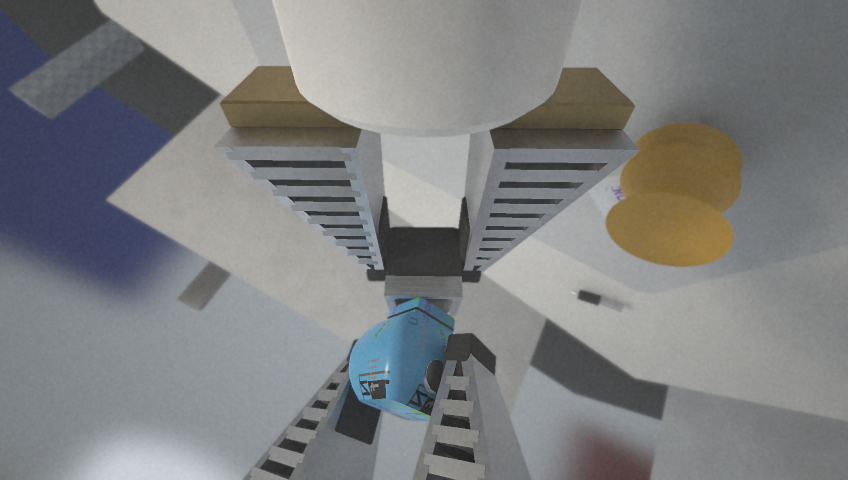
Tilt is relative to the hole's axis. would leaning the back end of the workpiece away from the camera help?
yes
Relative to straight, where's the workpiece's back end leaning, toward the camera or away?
It's leaning toward the camera.
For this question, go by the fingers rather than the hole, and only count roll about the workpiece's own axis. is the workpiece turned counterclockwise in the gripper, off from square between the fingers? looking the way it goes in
yes
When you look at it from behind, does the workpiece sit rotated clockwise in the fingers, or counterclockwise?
counterclockwise
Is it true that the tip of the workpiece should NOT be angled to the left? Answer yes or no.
no
